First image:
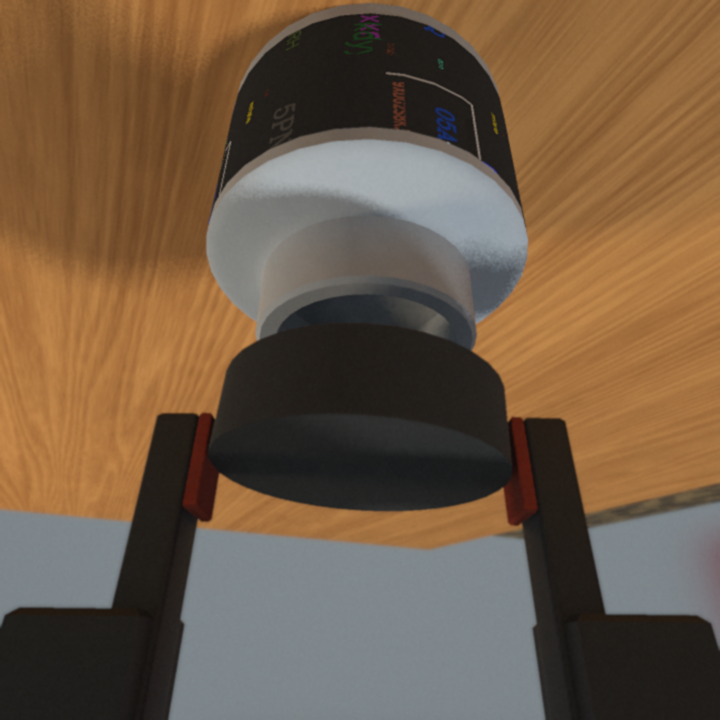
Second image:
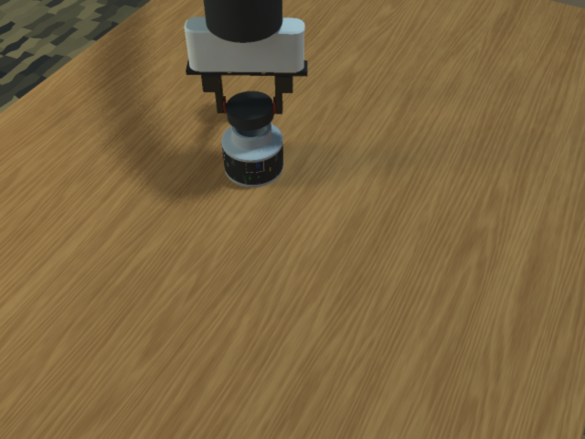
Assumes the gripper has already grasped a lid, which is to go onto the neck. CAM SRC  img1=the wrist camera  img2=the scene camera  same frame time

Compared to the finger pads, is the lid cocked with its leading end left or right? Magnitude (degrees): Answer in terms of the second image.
Right, 3°

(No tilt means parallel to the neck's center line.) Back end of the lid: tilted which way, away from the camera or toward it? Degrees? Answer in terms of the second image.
Away from the camera, 2°

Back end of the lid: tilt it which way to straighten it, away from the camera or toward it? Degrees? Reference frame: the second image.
Toward the camera, 2°

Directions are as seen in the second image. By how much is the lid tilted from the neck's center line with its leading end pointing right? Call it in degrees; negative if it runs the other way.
+3

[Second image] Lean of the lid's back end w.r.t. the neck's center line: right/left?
Left

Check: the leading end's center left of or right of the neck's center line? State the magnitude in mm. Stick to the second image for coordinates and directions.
0.0 mm

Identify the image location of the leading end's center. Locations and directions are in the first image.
[364, 399]

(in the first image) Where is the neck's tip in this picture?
[365, 347]

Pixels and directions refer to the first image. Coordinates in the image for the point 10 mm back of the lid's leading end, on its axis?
[360, 450]

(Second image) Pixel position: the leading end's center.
[250, 115]

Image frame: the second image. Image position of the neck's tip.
[251, 126]

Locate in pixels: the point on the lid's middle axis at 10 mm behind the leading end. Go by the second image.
[249, 108]

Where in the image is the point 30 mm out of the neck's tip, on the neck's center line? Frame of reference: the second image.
[249, 104]

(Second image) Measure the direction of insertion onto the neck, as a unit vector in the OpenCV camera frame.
[-0.01, 0.66, 0.75]

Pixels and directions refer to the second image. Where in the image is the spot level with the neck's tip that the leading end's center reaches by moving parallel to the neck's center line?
[251, 124]

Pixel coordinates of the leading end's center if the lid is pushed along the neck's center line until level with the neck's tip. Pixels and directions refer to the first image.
[364, 341]

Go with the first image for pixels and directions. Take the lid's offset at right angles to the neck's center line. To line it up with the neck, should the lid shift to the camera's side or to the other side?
the other side

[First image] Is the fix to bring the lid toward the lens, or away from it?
Away from the lens, 2.3 mm.
